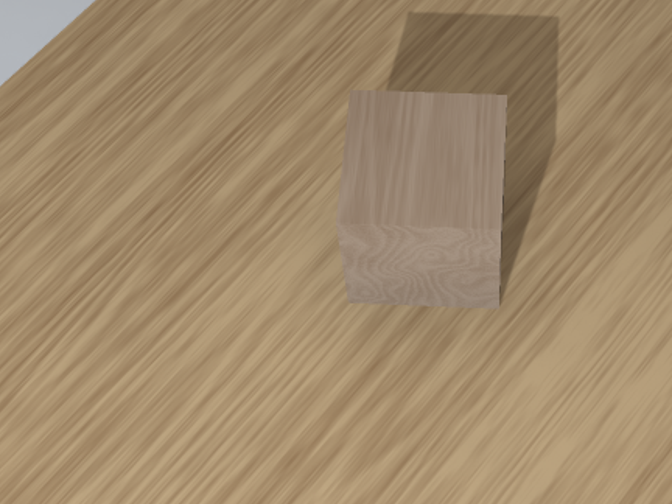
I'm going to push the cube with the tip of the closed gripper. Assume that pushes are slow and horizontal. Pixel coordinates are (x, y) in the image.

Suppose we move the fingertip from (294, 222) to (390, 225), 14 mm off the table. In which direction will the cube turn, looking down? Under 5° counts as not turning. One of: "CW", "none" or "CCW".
none
